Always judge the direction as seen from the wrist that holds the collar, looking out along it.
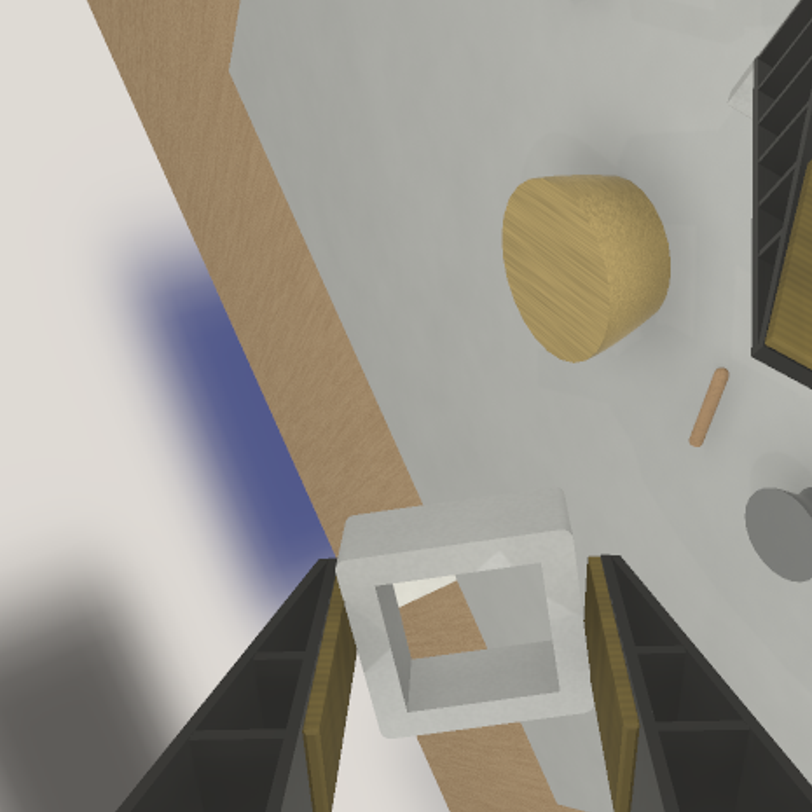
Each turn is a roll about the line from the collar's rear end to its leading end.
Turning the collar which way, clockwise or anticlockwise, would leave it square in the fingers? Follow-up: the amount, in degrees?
9 degrees clockwise
